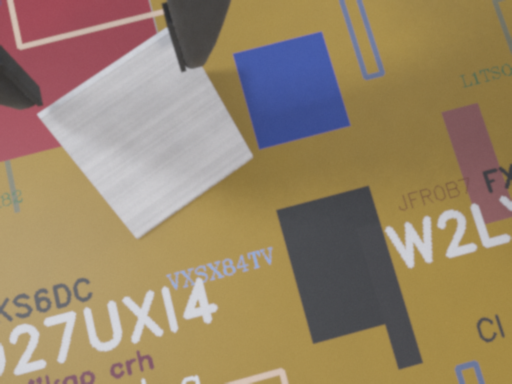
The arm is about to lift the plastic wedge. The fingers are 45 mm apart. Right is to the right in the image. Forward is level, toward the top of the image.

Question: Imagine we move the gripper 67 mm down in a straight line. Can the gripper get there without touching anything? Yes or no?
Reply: No
